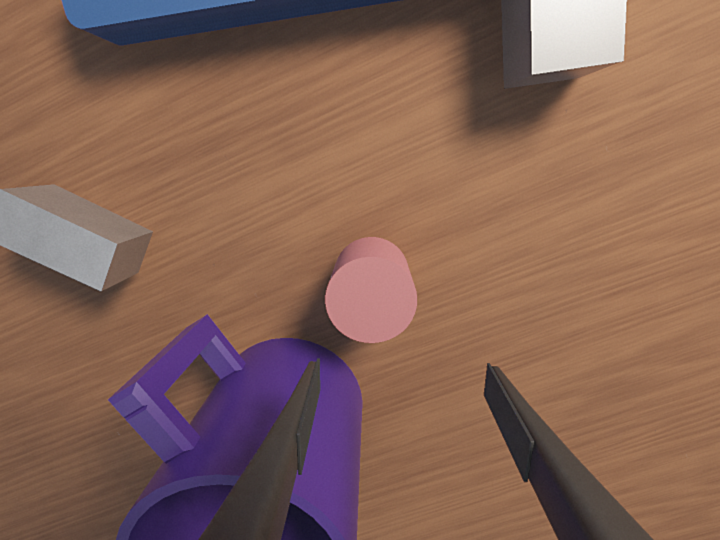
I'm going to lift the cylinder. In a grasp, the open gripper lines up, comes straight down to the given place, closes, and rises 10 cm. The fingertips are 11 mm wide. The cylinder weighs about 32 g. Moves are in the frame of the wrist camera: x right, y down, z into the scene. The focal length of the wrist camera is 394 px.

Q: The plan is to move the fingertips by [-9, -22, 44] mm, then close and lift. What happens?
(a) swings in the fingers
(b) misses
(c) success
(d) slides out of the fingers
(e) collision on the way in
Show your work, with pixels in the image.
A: Open fingertips: [308, 292] and [427, 294]
Their height above the table: 28 mm
Way in: clear.
The fingers overlap it by 9 mm from their tips.
Width at the pads: 34 mm
Once gripped, the pads press on it head-on.
Weight: about 32 g
Center of mass: [371, 285], 1 mm horizontally from the middle of where it's gripped
The pads can hold that.
Answer: c
